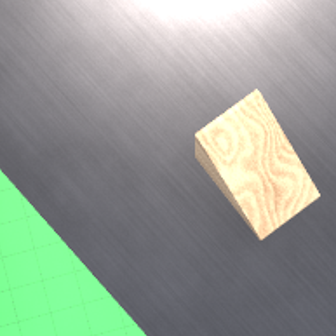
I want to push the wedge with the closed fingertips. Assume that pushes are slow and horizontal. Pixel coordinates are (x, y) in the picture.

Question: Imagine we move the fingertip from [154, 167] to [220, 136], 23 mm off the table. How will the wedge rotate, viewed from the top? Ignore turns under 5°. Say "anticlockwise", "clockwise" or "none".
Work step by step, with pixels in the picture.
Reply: In the picture, it goes mostly right.
The center of mass is at [248, 157]. Projected to the push's height, it's at [250, 150].
The push's line passes above the center of mass.
Pushing right, above the center of mass, turns it clockwise.
Answer: clockwise
